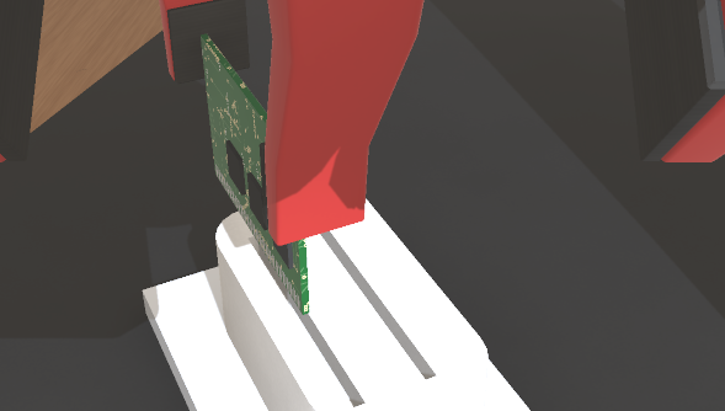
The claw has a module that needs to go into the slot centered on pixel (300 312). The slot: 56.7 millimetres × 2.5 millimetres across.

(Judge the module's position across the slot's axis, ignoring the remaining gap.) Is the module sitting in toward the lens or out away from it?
out
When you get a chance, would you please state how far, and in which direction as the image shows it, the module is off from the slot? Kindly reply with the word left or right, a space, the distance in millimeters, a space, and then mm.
left 8.3 mm
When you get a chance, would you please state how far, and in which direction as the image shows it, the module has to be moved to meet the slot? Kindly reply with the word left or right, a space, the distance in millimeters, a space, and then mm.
right 8.3 mm
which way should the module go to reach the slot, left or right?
right
